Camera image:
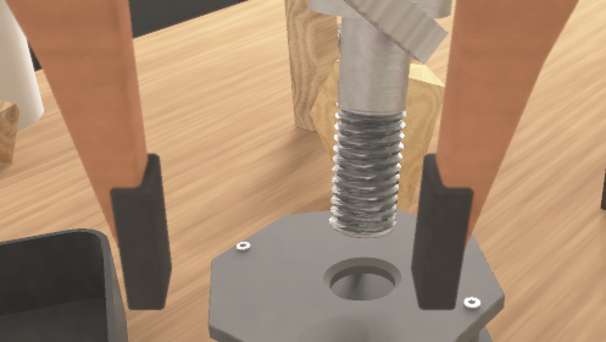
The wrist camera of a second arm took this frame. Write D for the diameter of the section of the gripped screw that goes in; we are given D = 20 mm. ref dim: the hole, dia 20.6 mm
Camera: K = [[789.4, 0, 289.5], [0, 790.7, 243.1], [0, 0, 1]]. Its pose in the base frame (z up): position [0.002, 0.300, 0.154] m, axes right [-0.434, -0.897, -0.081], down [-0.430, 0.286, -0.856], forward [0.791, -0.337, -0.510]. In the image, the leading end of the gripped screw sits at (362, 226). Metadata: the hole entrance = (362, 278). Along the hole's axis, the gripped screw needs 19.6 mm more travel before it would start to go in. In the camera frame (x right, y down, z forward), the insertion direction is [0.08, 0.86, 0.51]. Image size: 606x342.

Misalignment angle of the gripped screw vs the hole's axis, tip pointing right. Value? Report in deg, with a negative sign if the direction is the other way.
-6.2
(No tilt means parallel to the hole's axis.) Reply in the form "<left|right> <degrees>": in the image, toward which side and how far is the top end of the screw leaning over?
right 6.2
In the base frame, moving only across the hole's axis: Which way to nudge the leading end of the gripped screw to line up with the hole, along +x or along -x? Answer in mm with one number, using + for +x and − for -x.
2
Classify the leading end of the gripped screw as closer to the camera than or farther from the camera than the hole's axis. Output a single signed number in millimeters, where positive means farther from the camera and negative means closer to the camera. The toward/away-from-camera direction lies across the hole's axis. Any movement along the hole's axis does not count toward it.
-2
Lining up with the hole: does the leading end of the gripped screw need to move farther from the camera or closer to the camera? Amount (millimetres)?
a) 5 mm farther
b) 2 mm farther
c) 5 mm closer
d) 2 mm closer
b
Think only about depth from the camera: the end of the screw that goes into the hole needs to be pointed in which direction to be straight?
Away from the camera
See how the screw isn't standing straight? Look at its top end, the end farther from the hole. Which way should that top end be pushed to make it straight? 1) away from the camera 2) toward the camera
2
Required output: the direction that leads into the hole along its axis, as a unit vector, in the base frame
[0.00, 0.00, -1.00]
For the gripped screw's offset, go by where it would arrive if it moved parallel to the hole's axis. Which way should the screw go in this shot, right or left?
It should go left.
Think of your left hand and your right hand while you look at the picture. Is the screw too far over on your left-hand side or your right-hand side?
It's too far over on the right-hand side.
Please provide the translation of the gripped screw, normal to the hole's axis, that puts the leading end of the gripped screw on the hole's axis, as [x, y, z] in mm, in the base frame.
[1.8, -0.2, 0.0]
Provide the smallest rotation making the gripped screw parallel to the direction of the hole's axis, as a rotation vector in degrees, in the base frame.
[-9, -3, 0]
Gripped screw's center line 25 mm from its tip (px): (368, 145)
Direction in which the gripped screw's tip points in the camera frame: [-0.03, 0.91, 0.41]
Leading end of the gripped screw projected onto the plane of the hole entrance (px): (364, 280)
